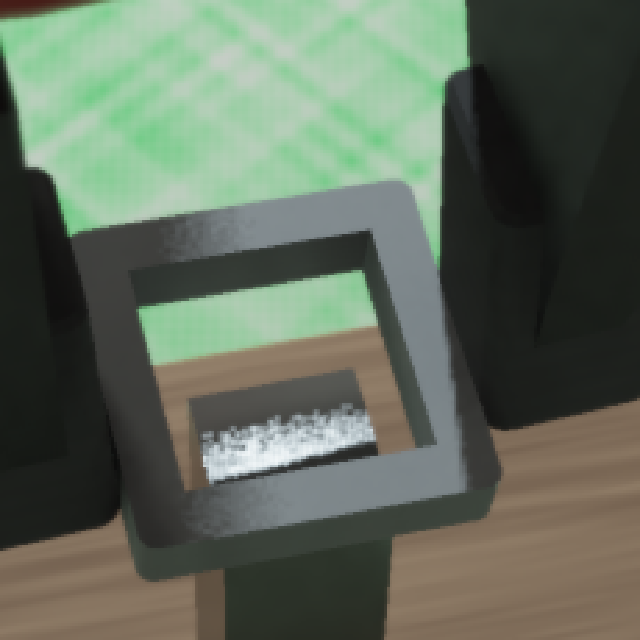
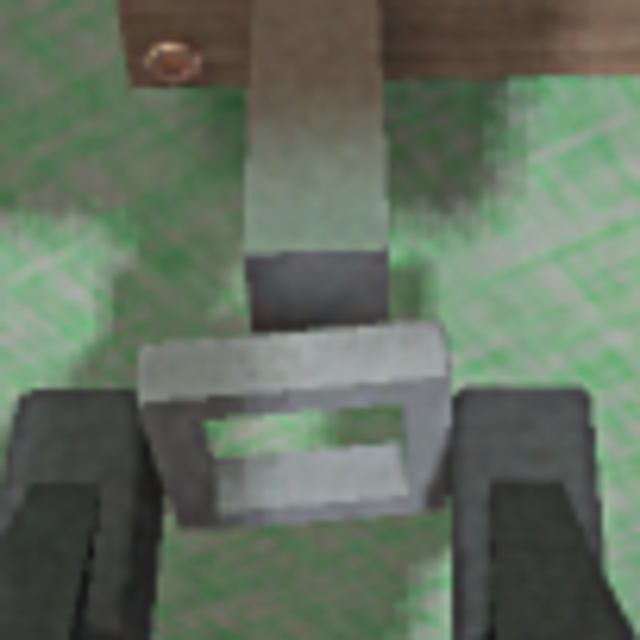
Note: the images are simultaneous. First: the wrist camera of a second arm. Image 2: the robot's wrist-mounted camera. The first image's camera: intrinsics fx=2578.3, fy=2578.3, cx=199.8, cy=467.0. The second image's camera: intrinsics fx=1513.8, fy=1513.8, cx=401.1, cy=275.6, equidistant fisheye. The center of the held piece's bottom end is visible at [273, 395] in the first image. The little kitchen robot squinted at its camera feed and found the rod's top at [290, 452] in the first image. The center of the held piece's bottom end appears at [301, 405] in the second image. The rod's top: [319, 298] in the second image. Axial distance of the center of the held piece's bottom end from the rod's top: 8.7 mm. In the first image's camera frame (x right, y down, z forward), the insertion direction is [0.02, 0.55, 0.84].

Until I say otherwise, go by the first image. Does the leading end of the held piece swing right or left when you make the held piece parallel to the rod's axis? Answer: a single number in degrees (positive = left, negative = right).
-5
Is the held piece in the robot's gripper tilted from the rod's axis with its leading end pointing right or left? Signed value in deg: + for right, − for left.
-5
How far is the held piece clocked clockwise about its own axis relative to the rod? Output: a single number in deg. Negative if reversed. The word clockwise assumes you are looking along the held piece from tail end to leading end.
-1
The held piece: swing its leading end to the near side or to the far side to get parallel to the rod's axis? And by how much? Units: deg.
6° to the near side
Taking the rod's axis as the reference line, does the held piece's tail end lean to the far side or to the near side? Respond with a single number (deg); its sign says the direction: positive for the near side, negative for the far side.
6
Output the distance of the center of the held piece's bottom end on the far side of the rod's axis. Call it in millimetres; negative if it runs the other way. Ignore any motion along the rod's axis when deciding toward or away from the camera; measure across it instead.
-2
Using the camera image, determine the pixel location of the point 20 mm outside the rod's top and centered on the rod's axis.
[294, 252]
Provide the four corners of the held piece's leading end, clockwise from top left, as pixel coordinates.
[62, 274], [398, 218], [493, 519], [138, 586]
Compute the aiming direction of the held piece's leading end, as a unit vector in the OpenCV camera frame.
[-0.06, 0.46, 0.89]
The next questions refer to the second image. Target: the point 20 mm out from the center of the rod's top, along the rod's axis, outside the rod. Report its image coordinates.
[321, 527]
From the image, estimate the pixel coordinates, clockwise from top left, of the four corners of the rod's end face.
[242, 253], [389, 249], [390, 339], [253, 343]
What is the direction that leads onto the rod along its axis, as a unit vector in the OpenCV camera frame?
[-0.04, -0.76, 0.65]
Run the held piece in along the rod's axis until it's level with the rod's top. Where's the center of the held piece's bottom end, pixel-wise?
[300, 311]
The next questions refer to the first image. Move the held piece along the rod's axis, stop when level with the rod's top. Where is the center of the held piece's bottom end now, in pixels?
[272, 476]
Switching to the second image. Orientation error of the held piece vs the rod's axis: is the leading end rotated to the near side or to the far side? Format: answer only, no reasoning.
Near side
